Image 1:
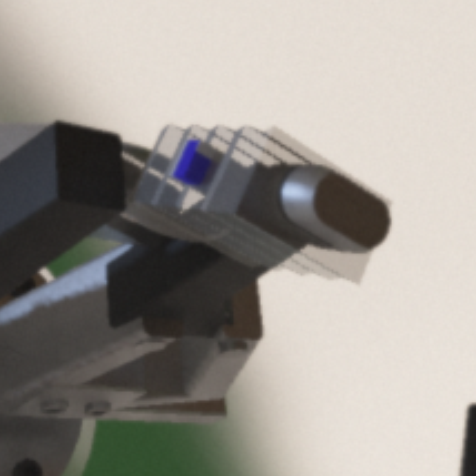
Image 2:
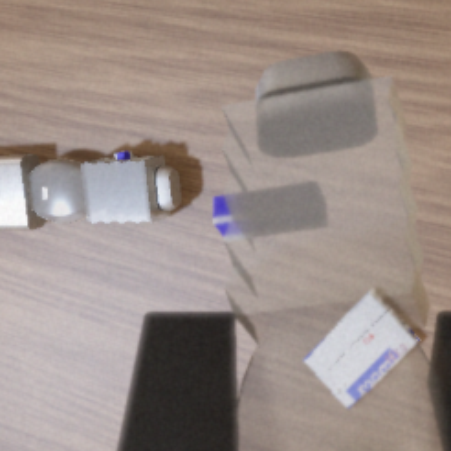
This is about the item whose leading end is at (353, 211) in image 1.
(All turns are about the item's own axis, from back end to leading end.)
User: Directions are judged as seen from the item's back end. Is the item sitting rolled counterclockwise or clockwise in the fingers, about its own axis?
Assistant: Counterclockwise
